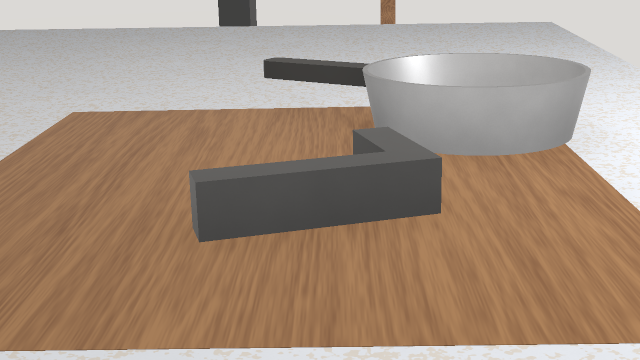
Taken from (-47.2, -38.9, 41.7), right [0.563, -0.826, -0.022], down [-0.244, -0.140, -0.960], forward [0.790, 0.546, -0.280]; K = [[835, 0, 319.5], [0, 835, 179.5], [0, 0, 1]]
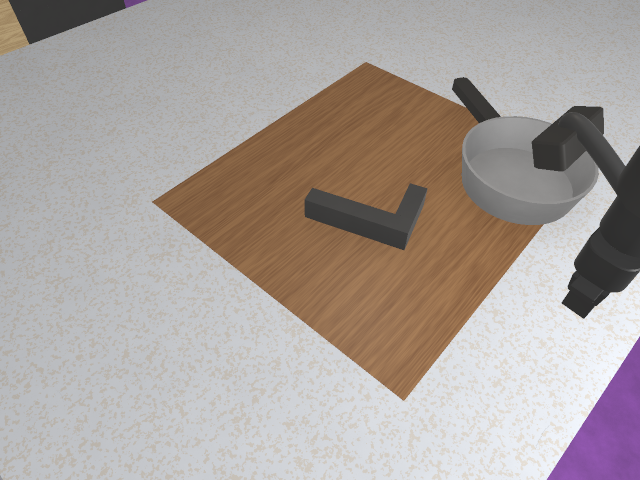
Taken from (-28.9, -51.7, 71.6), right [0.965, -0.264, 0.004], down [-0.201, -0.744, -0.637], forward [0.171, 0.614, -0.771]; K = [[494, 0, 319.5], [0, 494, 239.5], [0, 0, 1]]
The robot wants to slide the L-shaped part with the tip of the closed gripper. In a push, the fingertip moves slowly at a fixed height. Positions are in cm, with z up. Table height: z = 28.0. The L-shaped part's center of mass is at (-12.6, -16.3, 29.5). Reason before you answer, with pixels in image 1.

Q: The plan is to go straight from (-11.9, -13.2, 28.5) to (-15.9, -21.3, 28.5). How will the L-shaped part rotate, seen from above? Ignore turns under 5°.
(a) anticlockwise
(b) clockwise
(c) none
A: Center of mass: (340, 183)
Path: (301, 188) to (393, 237)
Looking along the push, its line passes 0.7 cm right of the center of mass.
Pushing on the right turns it counterclockwise.
Answer: a
